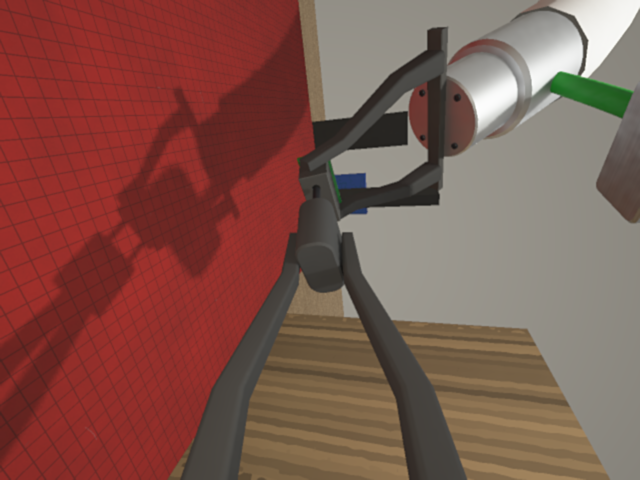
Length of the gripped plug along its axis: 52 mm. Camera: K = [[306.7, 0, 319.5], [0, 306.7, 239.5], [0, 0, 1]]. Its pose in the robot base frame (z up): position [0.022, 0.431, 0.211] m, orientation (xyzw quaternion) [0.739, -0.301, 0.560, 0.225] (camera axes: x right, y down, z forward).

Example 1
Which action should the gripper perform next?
It's lined up and straight, so push it straight in.
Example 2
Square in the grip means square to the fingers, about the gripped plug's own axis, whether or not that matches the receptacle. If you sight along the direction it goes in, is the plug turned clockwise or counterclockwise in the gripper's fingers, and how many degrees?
Counterclockwise, 14 degrees
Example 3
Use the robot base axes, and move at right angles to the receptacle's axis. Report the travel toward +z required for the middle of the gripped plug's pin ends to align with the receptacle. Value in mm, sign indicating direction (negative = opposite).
-0.1
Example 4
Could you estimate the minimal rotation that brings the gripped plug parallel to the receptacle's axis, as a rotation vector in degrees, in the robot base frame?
[0, 0, 0]
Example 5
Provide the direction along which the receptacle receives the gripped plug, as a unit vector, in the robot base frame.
[0.98, 0.00, -0.20]
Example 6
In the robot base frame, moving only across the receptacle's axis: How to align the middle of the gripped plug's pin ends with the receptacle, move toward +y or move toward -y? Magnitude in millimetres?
0.1 mm +y
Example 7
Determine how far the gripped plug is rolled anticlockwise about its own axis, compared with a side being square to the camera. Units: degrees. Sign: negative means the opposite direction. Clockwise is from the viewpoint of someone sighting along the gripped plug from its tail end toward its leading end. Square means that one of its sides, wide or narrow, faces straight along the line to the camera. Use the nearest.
15
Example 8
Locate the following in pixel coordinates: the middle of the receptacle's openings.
(320, 201)
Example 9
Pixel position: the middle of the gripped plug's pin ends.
(320, 203)
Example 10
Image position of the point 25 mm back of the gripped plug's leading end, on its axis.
(321, 231)
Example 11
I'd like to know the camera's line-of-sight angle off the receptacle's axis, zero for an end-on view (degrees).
36
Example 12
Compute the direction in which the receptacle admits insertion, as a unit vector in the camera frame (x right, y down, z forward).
[0.00, -0.68, 0.73]
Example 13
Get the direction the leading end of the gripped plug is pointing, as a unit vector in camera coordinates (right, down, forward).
[0.00, -0.68, 0.73]
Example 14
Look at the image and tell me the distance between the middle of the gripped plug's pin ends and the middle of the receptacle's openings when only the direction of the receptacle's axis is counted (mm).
1.4
